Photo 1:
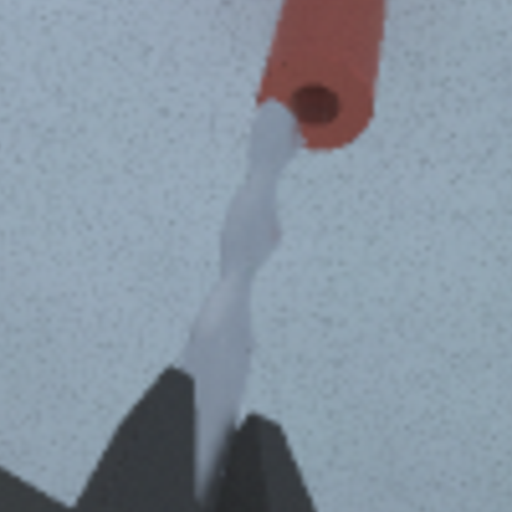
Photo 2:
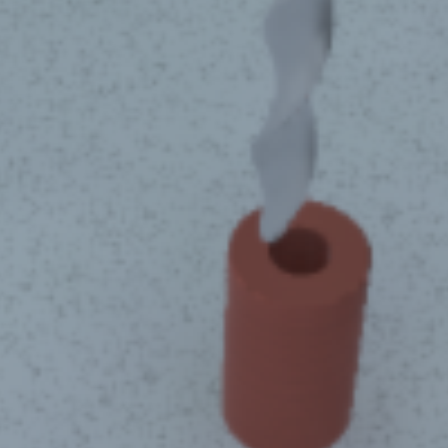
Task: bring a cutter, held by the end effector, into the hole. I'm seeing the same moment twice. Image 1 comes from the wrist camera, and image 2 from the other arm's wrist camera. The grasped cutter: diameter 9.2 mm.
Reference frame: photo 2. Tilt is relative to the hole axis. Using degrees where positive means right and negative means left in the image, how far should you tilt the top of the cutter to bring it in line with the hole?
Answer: -1.9°

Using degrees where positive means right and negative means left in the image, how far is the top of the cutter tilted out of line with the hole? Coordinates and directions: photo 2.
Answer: 1.9°

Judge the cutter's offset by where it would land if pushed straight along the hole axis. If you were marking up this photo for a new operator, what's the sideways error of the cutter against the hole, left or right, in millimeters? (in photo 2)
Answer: Left, 3.8 mm

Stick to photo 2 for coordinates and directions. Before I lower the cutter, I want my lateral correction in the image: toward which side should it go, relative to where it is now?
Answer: The right.

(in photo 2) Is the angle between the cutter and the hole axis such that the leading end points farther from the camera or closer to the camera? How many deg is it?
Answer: 0.7° closer

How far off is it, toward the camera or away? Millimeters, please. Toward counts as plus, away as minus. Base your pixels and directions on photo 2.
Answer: +8.5 mm

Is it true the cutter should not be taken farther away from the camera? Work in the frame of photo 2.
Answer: No
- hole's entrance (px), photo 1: [314, 105]
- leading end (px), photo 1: [282, 118]
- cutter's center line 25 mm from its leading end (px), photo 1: [256, 215]
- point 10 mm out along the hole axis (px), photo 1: [308, 137]
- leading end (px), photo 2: [275, 218]
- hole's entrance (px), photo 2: [299, 251]
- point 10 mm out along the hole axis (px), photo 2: [303, 206]
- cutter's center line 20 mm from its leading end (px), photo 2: [287, 117]
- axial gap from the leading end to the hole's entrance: 16.8 mm
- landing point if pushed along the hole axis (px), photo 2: [270, 293]
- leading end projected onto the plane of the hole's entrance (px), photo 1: [295, 65]
